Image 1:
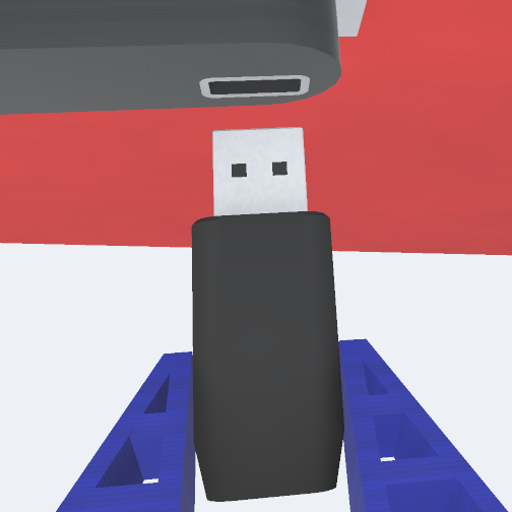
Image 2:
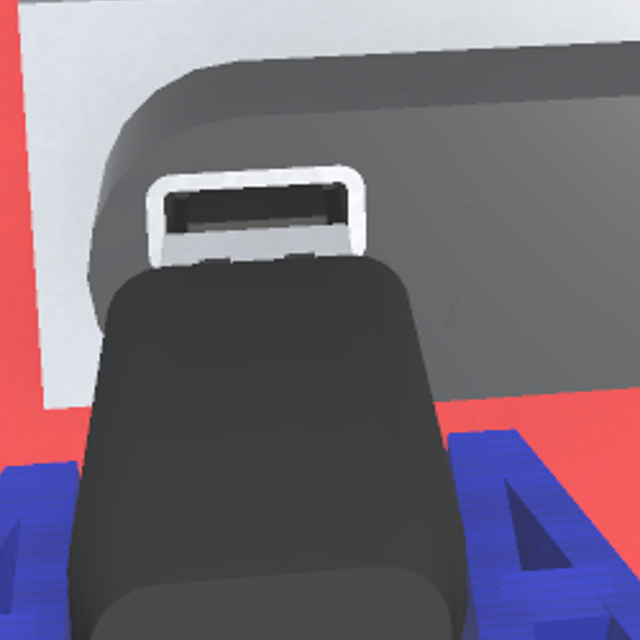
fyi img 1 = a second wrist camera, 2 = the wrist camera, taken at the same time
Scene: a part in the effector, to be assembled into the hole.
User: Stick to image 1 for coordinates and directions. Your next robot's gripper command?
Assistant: It's lined up and straight, so slide it straight in.
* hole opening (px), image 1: (255,86)
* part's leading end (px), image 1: (258,132)
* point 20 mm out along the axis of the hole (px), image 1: (260,229)
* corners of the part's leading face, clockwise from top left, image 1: (212,129), (302,126), (301,135), (214,139)
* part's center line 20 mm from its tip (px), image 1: (263,282)
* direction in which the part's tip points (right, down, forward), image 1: [-0.07, -0.95, 0.30]
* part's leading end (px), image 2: (257,260)
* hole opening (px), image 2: (257,221)
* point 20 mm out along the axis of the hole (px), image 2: (262,350)
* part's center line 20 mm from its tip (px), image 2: (262,403)
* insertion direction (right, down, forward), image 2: [-0.12, -0.19, 0.97]
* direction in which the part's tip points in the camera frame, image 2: [-0.12, -0.18, 0.98]
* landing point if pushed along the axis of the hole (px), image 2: (255,221)
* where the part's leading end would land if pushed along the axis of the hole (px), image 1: (256,86)
